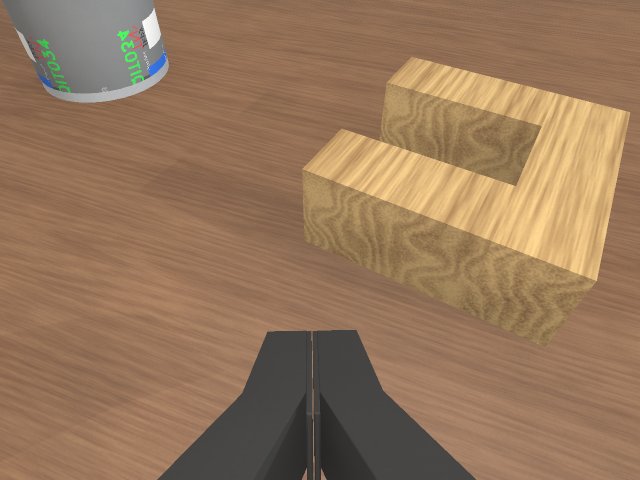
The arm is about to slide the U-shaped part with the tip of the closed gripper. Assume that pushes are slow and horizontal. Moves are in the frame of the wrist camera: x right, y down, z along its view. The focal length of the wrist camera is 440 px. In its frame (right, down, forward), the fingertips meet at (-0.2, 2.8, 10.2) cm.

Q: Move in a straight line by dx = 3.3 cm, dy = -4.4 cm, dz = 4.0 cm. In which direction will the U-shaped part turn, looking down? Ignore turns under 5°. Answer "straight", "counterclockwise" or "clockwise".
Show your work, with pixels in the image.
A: The push goes from (312, 361) to (415, 191).
In the image, it goes mostly up.
The center of mass is at (481, 181). Projected to the push's height, it's at (487, 164).
The push's line passes left of the center of mass.
Pushing up, left of the center of mass, turns it clockwise.
Answer: clockwise
